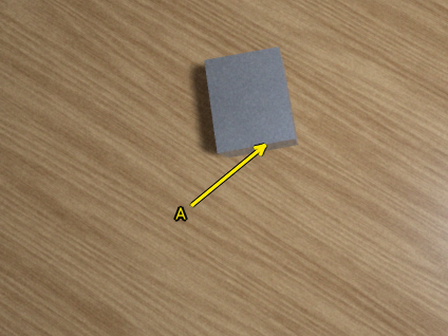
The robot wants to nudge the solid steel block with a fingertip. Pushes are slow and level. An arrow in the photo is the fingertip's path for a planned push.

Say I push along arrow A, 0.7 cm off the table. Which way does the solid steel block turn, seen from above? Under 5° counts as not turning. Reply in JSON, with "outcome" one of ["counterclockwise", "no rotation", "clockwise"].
{"outcome": "counterclockwise"}
